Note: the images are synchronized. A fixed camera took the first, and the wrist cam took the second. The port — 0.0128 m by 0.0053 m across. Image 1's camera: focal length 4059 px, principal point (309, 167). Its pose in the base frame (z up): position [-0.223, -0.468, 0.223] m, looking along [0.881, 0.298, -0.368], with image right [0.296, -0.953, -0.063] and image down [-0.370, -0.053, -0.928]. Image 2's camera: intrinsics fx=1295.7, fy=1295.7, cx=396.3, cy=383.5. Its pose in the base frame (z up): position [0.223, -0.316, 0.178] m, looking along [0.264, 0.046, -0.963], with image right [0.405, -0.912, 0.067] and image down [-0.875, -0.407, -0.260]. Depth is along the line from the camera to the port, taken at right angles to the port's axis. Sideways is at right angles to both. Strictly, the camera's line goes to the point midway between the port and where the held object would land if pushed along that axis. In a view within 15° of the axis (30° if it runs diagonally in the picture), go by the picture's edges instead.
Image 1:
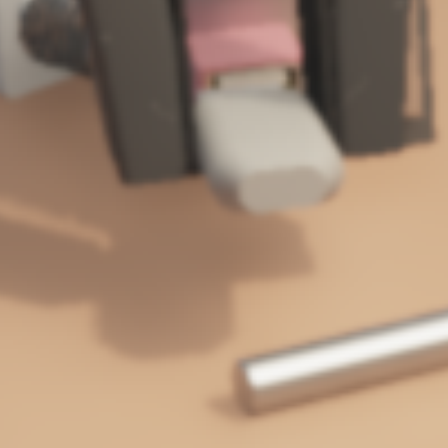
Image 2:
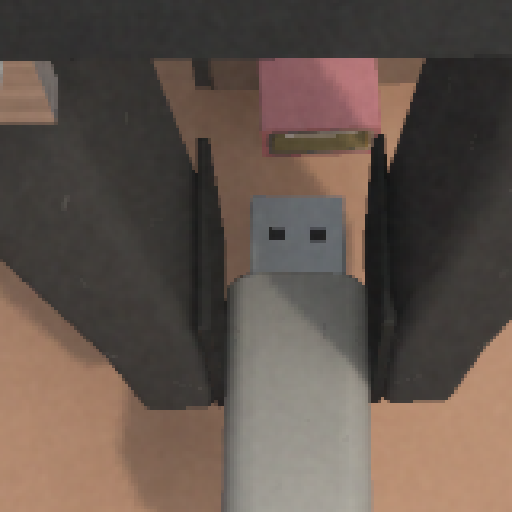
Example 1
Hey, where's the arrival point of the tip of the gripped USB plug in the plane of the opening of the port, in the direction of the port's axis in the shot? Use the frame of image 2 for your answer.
(293, 136)
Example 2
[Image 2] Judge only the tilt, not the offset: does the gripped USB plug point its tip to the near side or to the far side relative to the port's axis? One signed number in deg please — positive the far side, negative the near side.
7
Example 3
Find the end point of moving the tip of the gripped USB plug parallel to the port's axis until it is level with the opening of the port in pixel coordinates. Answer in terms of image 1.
(228, 79)
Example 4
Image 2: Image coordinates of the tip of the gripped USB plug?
(297, 204)
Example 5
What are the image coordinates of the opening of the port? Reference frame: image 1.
(254, 89)
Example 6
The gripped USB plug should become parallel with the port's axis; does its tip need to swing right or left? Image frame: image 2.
Left
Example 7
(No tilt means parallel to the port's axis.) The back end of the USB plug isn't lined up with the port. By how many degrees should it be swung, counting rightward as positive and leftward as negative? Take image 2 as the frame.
+3°
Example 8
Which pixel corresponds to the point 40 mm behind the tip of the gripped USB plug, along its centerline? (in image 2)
(297, 500)
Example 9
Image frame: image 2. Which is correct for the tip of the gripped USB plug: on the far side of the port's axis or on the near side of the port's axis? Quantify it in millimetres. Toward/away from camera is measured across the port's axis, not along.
Near side, 2.1 mm
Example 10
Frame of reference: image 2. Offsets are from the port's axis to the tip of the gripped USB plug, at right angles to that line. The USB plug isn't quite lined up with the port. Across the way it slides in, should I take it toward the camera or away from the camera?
away
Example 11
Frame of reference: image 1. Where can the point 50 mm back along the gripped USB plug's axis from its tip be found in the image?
(282, 187)
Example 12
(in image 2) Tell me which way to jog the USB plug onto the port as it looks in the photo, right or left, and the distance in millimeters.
Right, 3.6 millimeters
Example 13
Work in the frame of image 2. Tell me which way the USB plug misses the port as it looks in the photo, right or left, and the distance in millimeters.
Left, 3.6 millimeters
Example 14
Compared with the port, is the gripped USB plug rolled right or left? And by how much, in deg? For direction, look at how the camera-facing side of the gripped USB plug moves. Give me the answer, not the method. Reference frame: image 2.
0 degrees
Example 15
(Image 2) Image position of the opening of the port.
(321, 142)
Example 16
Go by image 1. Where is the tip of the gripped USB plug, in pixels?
(240, 102)
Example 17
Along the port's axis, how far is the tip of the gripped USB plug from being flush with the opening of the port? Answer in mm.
9.6 mm
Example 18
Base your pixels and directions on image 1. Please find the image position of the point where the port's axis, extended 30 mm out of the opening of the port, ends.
(293, 162)
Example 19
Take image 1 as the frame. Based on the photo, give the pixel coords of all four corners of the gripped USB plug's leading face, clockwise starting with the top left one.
(196, 91), (280, 82), (283, 112), (199, 122)
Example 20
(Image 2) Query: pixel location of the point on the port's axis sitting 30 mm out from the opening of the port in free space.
(335, 358)
